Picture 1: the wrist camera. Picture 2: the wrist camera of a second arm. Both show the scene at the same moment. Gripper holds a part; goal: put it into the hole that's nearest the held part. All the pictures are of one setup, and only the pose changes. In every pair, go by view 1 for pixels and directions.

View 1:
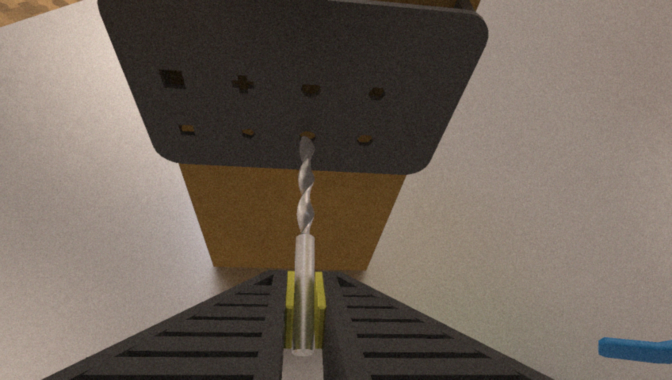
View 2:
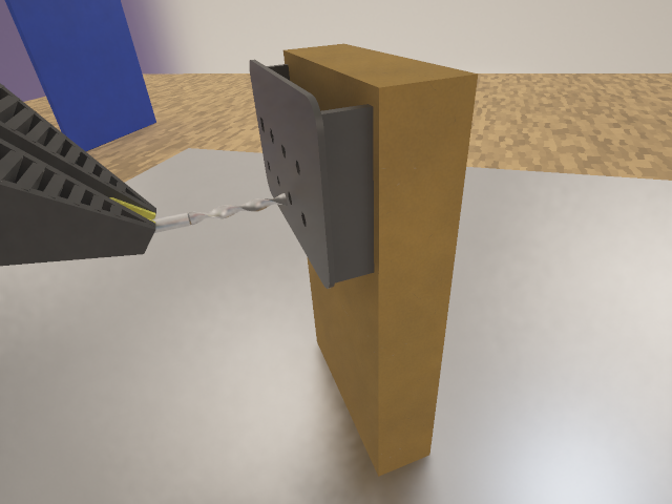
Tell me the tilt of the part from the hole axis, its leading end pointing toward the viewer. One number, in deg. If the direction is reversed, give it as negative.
0
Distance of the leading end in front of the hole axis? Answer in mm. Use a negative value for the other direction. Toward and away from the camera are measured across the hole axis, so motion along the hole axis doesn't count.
0.0
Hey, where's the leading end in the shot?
(307, 140)
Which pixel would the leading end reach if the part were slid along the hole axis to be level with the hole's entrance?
(307, 137)

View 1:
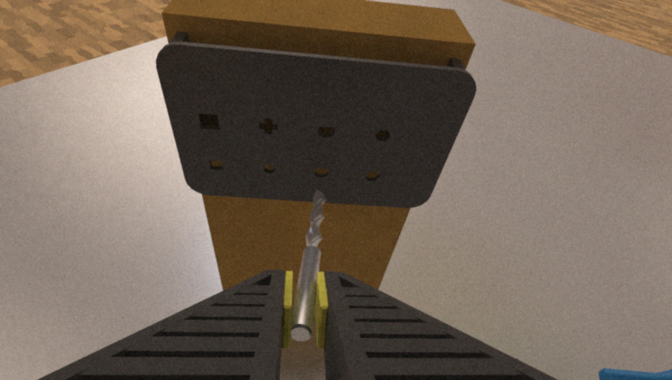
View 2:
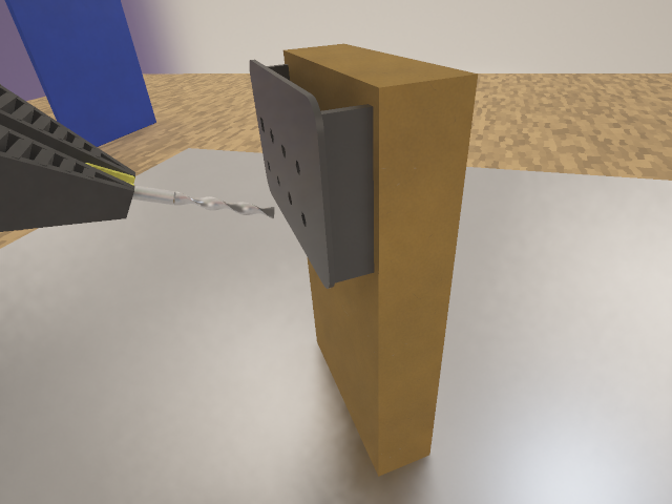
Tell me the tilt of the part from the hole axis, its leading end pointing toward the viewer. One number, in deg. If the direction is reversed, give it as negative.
-20
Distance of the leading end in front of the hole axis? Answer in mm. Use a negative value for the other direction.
-4.3
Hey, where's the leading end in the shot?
(320, 195)
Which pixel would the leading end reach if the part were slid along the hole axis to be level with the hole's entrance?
(320, 181)

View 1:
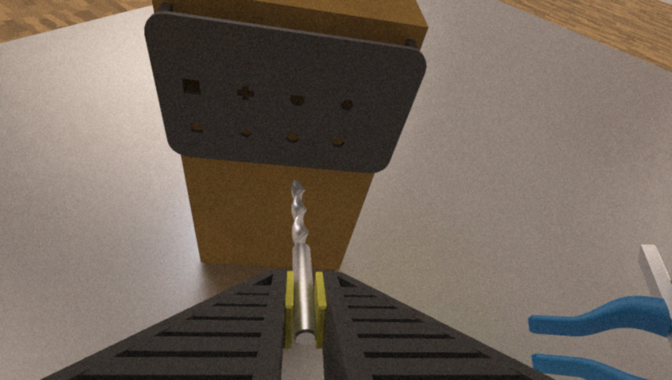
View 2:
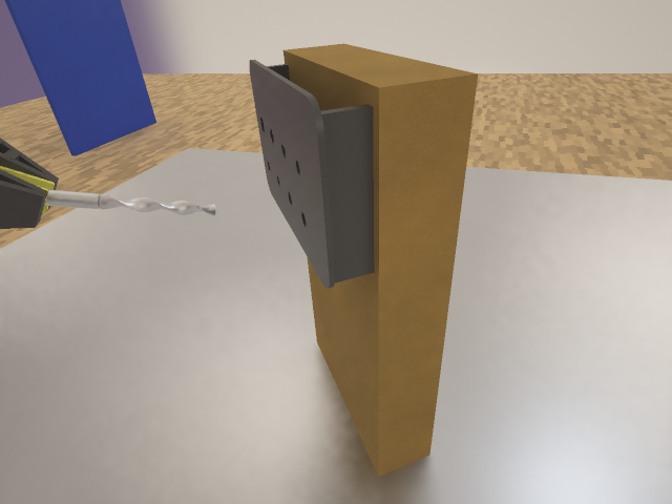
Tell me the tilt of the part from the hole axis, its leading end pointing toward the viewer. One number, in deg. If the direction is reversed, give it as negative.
-18
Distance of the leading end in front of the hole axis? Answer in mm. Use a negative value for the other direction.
2.1
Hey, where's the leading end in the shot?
(297, 185)
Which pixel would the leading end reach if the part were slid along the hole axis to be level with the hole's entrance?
(299, 134)

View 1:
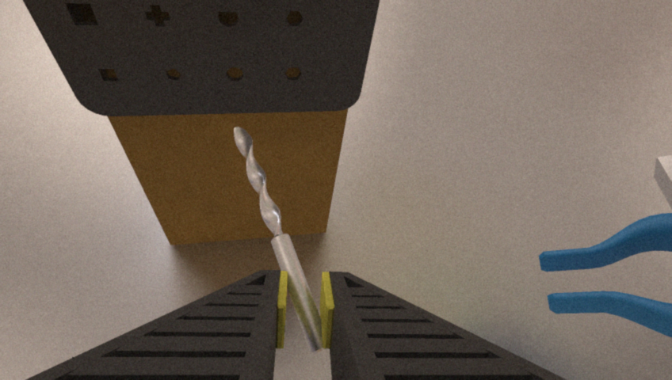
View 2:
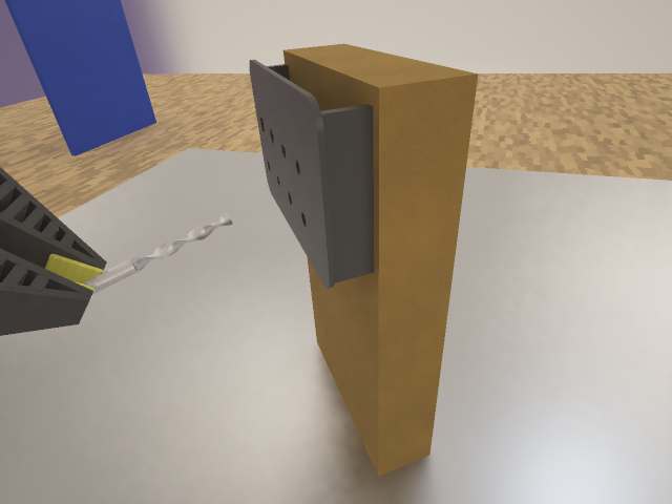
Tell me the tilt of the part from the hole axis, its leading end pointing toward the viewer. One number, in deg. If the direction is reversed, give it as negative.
8
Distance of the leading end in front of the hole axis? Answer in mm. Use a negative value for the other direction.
-2.3
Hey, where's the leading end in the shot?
(240, 130)
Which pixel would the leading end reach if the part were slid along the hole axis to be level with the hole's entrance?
(239, 81)
